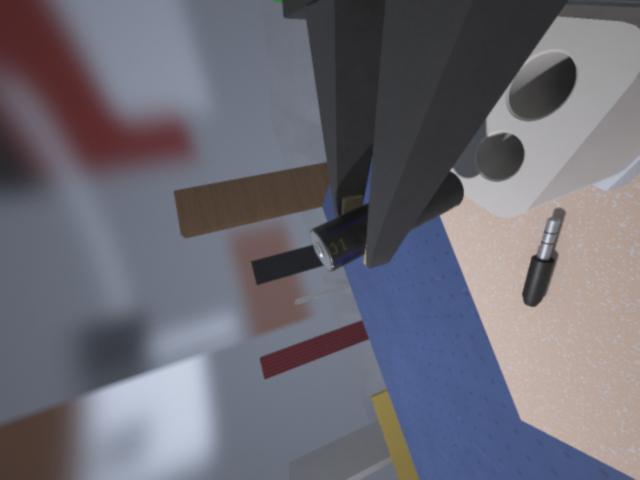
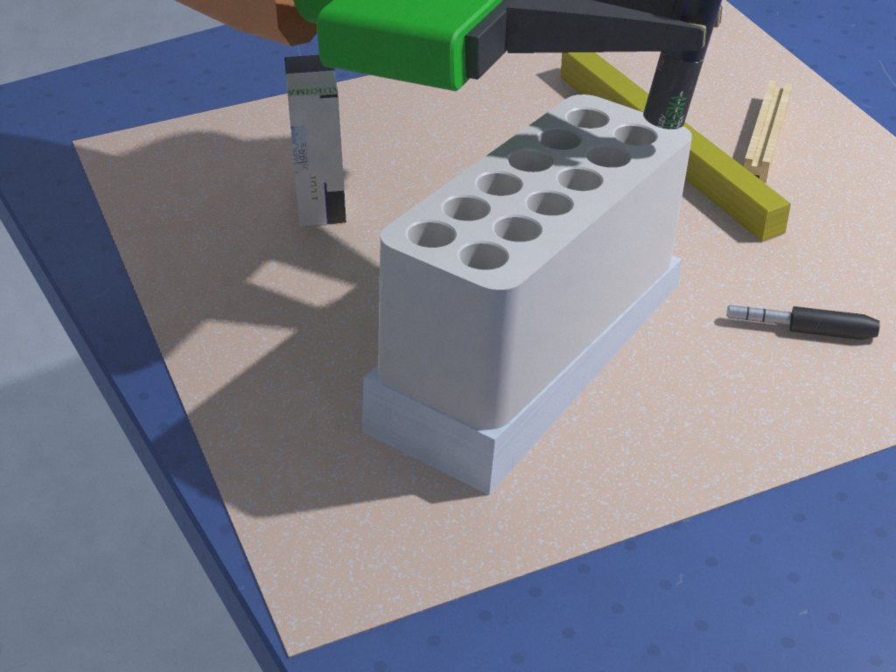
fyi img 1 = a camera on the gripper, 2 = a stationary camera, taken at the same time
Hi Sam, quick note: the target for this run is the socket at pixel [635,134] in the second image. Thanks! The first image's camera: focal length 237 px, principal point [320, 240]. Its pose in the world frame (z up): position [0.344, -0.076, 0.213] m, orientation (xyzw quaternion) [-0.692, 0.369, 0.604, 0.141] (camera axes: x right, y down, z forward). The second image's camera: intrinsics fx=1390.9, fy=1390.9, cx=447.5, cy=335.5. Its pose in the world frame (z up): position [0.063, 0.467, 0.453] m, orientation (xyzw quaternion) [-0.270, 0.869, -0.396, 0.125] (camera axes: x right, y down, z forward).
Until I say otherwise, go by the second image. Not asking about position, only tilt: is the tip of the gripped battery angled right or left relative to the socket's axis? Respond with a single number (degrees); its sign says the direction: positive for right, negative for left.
-7.0
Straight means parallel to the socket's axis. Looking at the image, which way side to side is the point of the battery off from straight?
Left
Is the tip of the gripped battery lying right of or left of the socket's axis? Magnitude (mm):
right, 11.2 mm
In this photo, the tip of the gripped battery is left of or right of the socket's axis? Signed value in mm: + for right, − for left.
+11.2
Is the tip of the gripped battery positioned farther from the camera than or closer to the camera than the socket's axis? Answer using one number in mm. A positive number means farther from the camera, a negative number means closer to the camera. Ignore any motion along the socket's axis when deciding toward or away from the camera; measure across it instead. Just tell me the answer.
-10.9
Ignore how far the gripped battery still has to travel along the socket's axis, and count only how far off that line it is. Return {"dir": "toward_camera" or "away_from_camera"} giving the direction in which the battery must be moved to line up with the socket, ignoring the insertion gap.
{"dir": "away_from_camera"}
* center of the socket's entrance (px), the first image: [497, 157]
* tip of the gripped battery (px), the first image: [446, 189]
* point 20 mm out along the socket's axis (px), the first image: [461, 167]
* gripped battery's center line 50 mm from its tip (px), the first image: [353, 234]
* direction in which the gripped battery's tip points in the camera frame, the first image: [0.87, -0.42, 0.24]
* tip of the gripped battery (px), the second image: [663, 119]
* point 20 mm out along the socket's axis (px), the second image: [640, 94]
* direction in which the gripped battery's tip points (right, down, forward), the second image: [-0.17, 0.78, 0.60]
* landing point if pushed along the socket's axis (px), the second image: [658, 149]
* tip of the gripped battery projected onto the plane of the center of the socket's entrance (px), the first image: [470, 181]
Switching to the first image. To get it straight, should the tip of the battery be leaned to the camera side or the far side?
Lean it 1.6° to the far side.
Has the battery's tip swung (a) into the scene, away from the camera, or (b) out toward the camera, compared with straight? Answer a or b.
b
